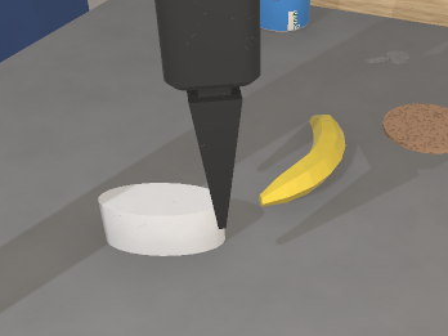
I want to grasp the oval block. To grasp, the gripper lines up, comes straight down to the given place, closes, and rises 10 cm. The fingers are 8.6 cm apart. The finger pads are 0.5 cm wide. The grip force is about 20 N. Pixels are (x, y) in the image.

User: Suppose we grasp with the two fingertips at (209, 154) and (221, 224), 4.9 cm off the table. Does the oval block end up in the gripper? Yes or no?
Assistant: No
